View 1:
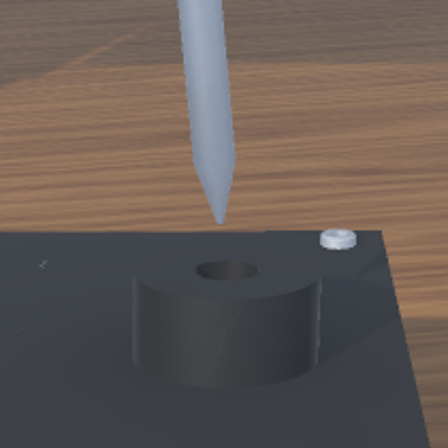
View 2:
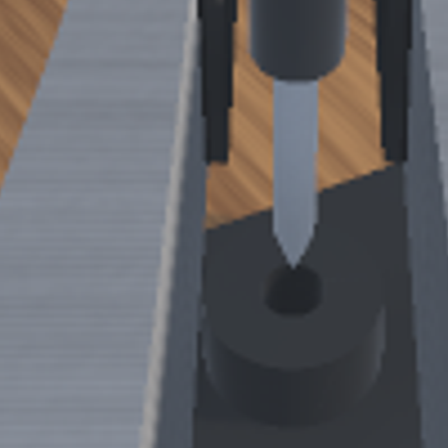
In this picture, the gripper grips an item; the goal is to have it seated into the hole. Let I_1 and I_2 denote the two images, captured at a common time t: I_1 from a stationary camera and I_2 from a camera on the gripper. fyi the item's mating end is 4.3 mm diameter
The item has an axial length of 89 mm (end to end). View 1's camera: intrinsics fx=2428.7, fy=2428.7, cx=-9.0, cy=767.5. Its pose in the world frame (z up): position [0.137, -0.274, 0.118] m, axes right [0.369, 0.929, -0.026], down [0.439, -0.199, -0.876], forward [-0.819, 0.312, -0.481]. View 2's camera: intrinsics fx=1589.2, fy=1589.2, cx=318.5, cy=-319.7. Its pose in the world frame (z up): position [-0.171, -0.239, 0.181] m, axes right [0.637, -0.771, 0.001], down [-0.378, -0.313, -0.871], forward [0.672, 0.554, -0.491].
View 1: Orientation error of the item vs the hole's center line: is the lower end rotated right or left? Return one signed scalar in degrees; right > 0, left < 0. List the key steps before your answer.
Lower end at (220, 223)
10 mm back along its center line: (211, 126)
If it were straight, that would be at (222, 126)
The difference has a component of 11.0 px left
At about 9.94 px/mm, that's 11.0 / 9.94 = 1.1 mm
Its upper end leans asin(1.1 / 10) = 6° that way, so its lower end points right
So: 6
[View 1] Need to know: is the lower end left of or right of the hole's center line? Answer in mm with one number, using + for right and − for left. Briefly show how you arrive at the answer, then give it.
Lower end at (220, 223), hole at (226, 270)
Gap along the axis ≈ 4.9 mm
Pushed straight in, it lands at (219, 269)
Its miss has a component of 7.4 px left
Scale that way ≈ 9.67 px/mm
Offset = 7.4 / 9.67 = 0.8 mm
So: -0.8
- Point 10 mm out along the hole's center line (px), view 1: (228, 174)
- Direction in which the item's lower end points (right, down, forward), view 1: [0.13, 0.89, 0.44]
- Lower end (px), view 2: (293, 264)
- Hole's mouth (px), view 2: (292, 290)
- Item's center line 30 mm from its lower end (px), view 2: (296, 75)
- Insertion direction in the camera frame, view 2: [0.00, 0.87, 0.49]
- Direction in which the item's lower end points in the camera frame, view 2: [-0.02, 0.81, 0.59]
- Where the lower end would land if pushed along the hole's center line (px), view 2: (293, 296)
